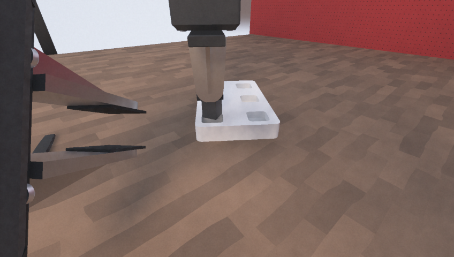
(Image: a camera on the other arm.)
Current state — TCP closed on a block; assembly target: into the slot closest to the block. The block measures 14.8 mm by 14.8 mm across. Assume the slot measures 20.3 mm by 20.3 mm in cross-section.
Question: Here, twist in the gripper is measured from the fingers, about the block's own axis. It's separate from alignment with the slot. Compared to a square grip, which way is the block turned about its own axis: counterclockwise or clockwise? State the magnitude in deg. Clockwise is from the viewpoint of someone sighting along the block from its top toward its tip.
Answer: Hard to tell from this view: probably between 37° clockwise and 6° clockwise. I'd look again from closer, or from another side.

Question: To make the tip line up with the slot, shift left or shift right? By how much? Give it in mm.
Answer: left, 0.2 mm

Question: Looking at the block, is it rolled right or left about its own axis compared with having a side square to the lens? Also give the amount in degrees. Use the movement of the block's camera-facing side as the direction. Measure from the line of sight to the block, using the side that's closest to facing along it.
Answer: Unclear from this view: somewhere between 32° left and 1° left. I'd look again from closer, or from another side.

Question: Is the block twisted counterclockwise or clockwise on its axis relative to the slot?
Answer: clockwise

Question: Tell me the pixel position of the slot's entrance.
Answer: (212, 117)

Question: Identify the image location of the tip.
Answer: (212, 115)

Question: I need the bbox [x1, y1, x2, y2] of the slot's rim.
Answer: [201, 112, 223, 123]

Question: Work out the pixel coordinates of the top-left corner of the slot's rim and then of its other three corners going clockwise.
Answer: (201, 113), (222, 112), (223, 122), (201, 123)

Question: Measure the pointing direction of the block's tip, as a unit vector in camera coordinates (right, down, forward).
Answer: [-0.01, 0.84, 0.54]

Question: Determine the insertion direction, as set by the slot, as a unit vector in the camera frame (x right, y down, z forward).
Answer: [0.00, 0.86, 0.52]

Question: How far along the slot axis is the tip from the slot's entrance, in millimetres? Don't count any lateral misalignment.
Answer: 0.4 mm

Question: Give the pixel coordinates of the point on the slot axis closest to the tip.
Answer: (212, 117)

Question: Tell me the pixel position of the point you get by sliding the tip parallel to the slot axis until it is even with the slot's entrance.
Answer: (212, 115)
